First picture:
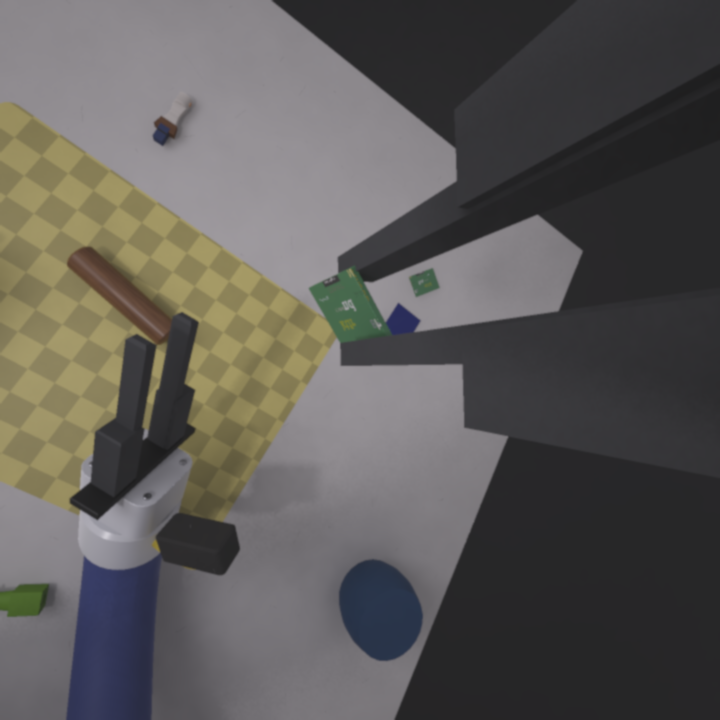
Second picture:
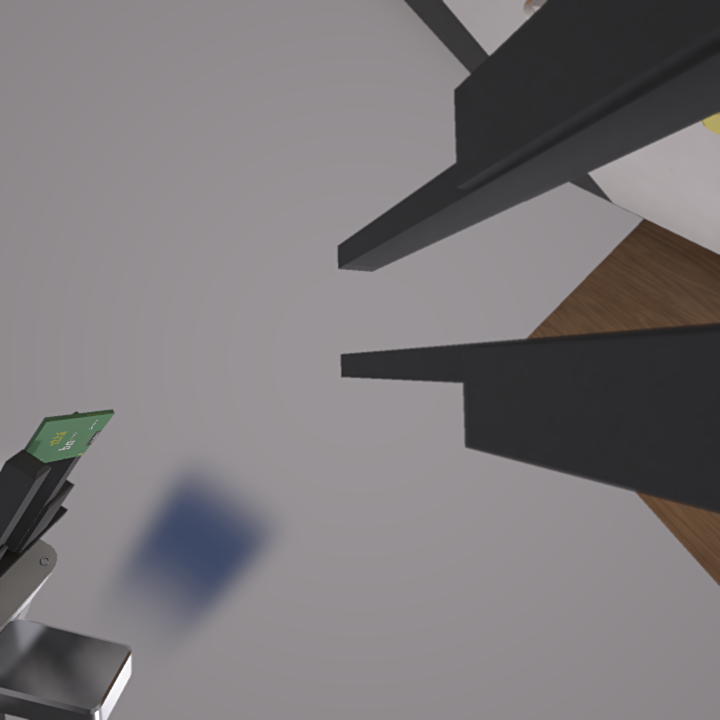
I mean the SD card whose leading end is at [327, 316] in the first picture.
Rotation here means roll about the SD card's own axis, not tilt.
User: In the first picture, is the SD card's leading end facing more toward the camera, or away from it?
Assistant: Away
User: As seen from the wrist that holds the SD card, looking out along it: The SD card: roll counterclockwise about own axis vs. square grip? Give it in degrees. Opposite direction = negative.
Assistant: 31
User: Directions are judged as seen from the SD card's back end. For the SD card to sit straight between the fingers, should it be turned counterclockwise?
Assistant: No
